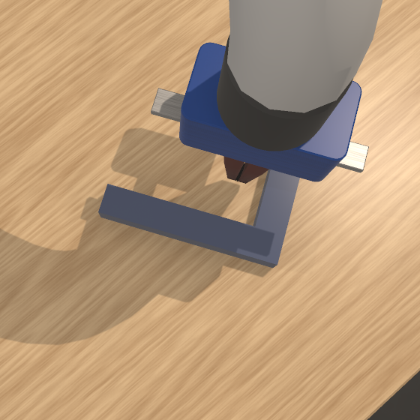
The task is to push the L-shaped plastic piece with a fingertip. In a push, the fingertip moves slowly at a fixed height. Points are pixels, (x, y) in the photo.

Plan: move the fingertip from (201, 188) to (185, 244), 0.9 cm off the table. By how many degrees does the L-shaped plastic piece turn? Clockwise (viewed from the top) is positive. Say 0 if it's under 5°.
-12
